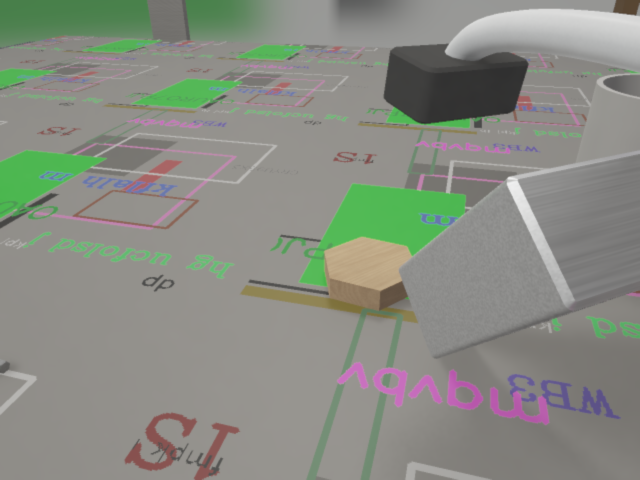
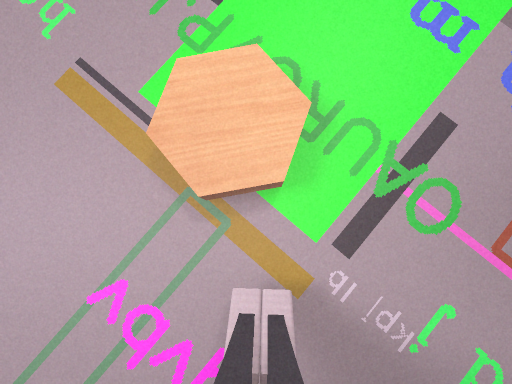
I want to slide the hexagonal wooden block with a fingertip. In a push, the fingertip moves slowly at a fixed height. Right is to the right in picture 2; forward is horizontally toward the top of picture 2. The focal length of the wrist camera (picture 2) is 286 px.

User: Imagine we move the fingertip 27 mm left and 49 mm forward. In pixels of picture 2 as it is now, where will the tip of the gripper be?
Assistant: (188, 158)

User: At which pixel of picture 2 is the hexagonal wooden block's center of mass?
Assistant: (230, 124)

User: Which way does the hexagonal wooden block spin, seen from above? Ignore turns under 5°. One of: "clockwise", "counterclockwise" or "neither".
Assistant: clockwise
